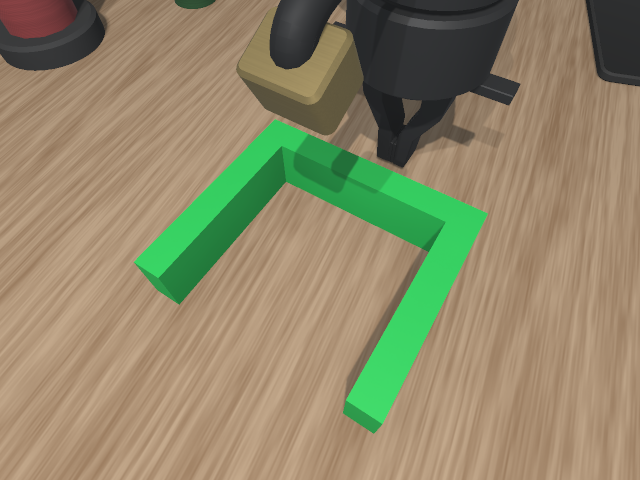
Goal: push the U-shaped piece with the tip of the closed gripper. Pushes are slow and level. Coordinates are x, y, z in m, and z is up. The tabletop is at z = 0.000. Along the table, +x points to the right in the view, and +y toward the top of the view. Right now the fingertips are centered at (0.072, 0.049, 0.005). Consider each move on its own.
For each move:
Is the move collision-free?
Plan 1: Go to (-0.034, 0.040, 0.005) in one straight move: No.
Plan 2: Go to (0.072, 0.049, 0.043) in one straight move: Yes.
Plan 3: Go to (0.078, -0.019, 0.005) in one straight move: No.
